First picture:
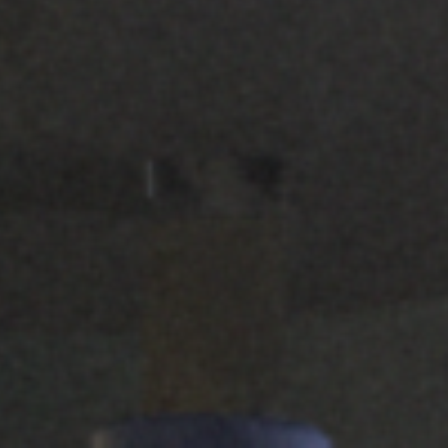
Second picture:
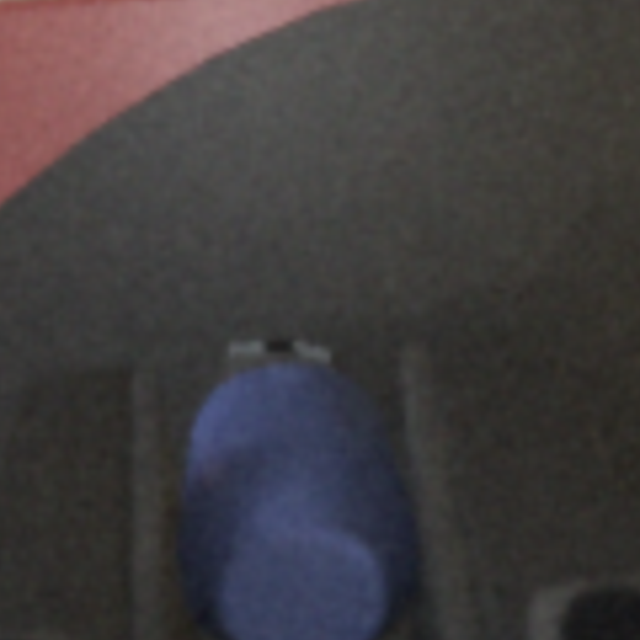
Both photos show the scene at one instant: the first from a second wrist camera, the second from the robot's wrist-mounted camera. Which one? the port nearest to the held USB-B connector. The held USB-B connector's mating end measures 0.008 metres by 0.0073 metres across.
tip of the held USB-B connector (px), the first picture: (216, 242)
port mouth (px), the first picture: (217, 186)
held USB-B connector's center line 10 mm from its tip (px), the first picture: (212, 404)
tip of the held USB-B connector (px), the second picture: (285, 407)
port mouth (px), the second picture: (284, 397)
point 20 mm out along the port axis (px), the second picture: (291, 461)
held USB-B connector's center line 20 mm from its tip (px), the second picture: (291, 475)
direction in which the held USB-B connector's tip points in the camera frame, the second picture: [-0.02, -0.03, 1.00]
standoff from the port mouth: 3.6 mm
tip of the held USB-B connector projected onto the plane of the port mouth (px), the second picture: (284, 397)
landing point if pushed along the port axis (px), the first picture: (217, 186)
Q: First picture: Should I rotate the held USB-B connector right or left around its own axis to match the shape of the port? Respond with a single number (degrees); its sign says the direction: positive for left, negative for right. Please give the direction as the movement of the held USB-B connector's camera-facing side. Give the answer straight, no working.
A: 0.0
